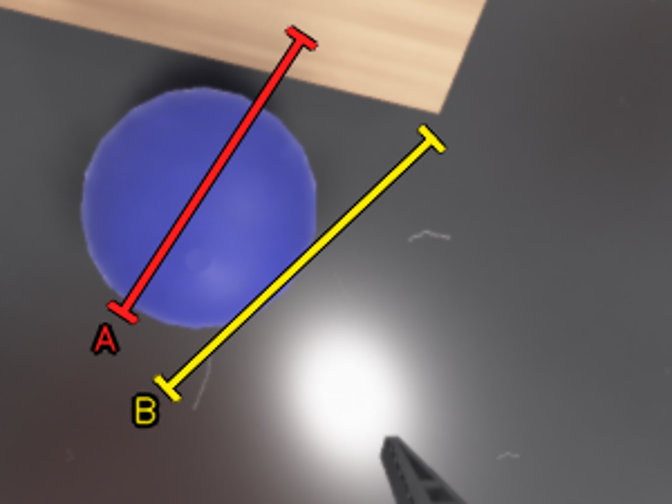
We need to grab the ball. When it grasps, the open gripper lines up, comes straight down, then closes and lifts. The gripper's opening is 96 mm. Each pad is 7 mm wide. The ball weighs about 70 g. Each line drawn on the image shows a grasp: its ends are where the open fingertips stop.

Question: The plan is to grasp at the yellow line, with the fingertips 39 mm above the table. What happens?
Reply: It slips out as the fingers close.
